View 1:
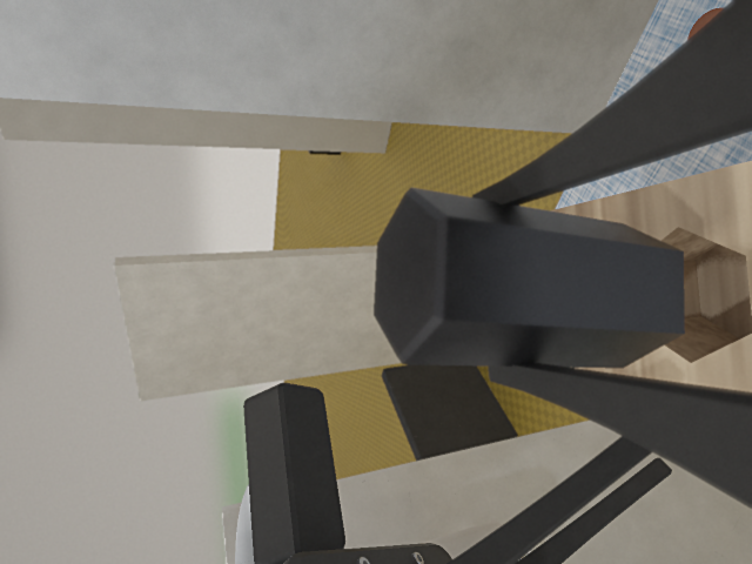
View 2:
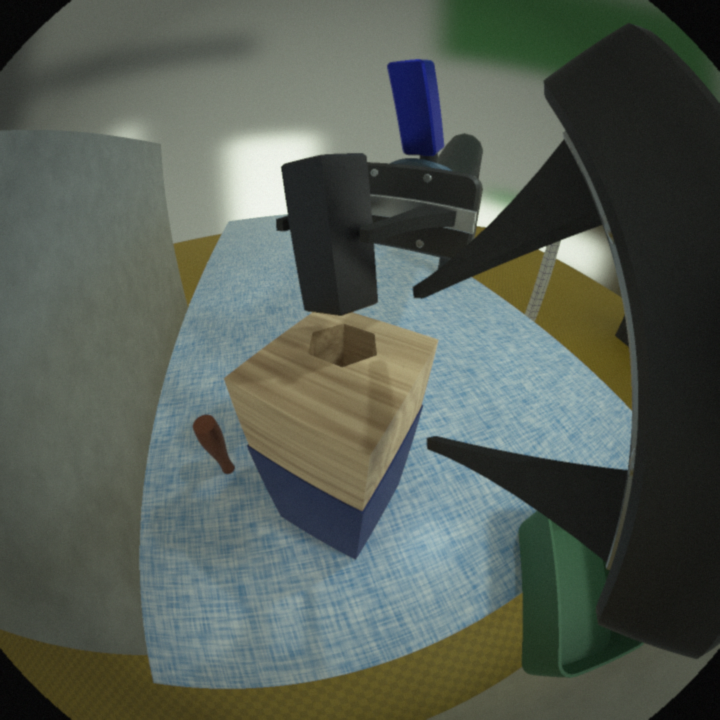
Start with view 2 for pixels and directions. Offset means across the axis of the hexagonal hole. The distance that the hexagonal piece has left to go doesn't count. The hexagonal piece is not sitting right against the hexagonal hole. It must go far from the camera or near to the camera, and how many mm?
Near to the camera, by 2 mm.
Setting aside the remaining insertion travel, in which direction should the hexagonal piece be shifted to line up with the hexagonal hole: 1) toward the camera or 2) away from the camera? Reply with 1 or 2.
1
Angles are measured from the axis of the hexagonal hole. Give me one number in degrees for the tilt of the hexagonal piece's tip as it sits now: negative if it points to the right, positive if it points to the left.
-7°
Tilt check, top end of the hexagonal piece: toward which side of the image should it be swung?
Right
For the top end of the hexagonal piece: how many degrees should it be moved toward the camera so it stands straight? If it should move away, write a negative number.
+4°
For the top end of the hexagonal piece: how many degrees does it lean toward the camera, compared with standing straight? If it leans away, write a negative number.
-4°
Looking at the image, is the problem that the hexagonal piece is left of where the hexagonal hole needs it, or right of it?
It's left of it.
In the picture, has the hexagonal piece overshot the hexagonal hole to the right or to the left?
It has overshot to the left.
